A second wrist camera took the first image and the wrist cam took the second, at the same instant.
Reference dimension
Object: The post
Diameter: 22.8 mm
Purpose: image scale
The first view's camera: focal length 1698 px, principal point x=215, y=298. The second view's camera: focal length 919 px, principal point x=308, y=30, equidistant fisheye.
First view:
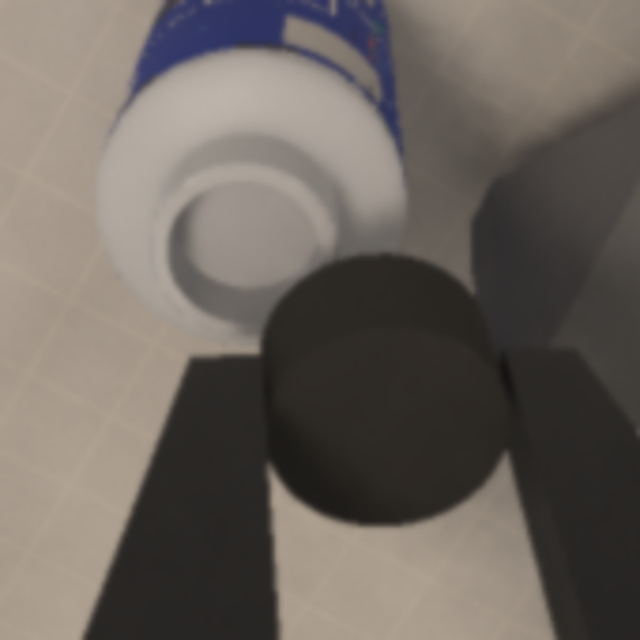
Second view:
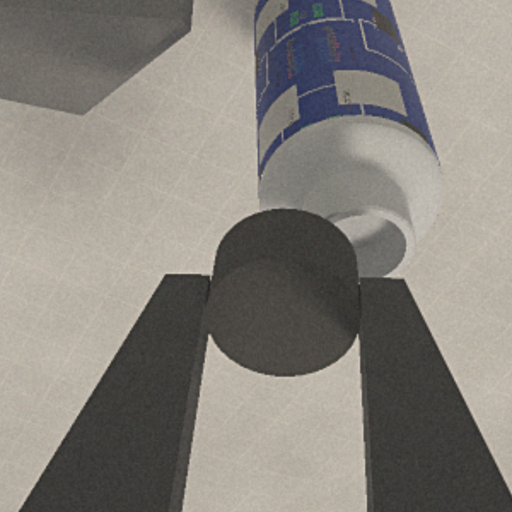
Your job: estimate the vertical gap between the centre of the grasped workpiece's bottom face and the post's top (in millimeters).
11.8 mm

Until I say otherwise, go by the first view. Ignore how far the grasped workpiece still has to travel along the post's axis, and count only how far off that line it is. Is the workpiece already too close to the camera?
No

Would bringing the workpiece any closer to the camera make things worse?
No

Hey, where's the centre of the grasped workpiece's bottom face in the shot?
x=374, y=351

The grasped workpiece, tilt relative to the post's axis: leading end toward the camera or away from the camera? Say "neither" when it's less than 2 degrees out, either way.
toward

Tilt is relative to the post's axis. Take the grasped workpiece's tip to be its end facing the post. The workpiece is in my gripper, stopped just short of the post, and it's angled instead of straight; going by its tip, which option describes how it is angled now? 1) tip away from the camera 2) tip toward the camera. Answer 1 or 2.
2

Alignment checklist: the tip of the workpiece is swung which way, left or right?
left

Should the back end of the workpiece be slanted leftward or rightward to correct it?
It should be slanted leftward.

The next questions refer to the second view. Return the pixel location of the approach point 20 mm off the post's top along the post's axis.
x=372, y=322

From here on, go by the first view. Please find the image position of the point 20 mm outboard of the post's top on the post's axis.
x=234, y=323

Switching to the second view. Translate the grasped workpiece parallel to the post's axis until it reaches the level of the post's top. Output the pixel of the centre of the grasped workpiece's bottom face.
x=283, y=226

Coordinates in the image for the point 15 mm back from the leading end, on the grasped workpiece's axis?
x=283, y=318

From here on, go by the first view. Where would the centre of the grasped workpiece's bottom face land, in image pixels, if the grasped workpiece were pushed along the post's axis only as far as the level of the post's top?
x=372, y=309

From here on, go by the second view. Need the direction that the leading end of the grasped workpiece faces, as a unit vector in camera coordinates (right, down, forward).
[0.01, -0.36, 0.93]

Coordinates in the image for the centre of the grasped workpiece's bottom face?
x=285, y=267

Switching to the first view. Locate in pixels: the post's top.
x=243, y=253

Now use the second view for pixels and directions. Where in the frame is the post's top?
x=360, y=250

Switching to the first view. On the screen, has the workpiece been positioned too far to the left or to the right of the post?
It has been positioned too far to the right.

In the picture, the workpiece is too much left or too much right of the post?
Too much right

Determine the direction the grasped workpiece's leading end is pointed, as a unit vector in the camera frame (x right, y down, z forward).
[-0.01, -0.52, 0.85]

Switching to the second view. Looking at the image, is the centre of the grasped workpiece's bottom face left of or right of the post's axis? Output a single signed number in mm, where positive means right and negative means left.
-14.7

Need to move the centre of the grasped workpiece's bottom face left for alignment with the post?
no
